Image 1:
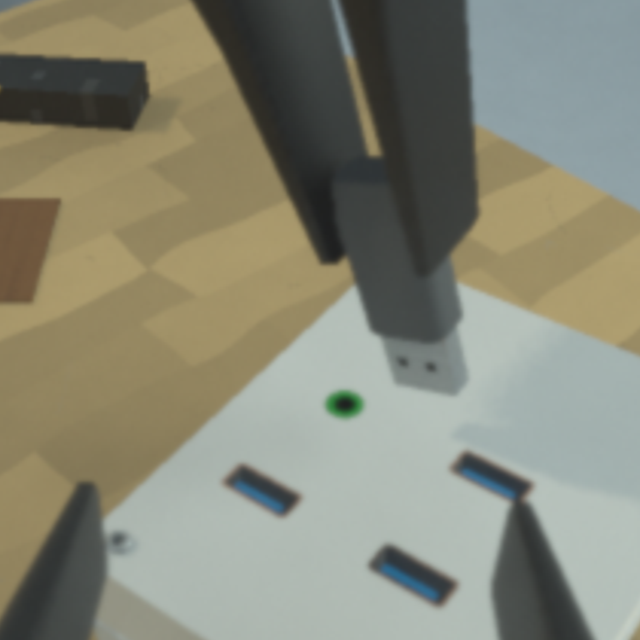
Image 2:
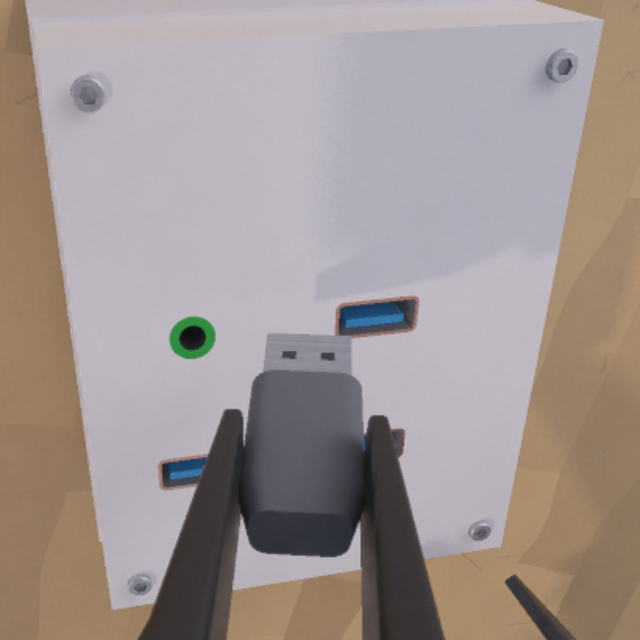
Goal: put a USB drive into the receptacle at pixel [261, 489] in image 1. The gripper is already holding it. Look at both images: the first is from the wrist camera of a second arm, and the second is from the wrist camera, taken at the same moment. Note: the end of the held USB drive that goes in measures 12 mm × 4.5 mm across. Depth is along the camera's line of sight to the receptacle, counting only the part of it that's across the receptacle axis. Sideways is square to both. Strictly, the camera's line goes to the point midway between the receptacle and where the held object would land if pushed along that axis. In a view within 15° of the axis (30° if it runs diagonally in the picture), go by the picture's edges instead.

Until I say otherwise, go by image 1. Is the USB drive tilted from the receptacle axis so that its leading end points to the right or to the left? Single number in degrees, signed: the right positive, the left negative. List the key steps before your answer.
Leading end at (431,382)
30 mm back along its center line: (388,222)
If it were straight, that would be at (456,223)
The difference has a component of 66.1 px to the left
At about 7.21 px/mm, that's 66.1 / 7.21 = 9.2 mm
Its tail end leans asin(9.2 / 30) = 18° that way, so its leading end points to the right
=> 18

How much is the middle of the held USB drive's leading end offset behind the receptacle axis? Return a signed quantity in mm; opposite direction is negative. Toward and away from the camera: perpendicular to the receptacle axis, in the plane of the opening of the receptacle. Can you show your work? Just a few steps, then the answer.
Image 1: leading end at (431,382), receptacle at (261,489)
Image 2: leading end at (308,346), receptacle at (199,470)
Let g be the gap along the axis, d the offset away from image 1's camera, and s the offset to the right in image 1
s ≈ 27.0 mm
In image 1 it looks 16.1 mm out along the axis: 0.64 g + 0.76 d - 0.1 s = 16.1
In image 2 it looks -12.2 mm out along the axis: 0.58 g - 0.76 d - 0.27 s = -12.2
Solving: g = 11.4 mm, d = 15.1 mm
=> 15.1

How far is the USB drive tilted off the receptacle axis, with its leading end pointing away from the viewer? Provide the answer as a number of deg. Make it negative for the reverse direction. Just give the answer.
-4

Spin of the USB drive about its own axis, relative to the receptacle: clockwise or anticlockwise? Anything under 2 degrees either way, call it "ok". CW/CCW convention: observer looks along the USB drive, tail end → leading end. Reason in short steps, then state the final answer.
Across its leading end, its midline runs from (401,376) to (463,389)
Matched to the receptacle, that would run from (401,376) to (463,389)
So it's rolled about 0°
=> ok
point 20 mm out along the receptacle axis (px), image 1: (257,404)
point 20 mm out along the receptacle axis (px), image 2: (222,544)
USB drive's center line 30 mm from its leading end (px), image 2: (302,485)
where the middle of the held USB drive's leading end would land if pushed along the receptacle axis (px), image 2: (288,313)
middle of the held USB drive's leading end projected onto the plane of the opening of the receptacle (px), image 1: (423,431)
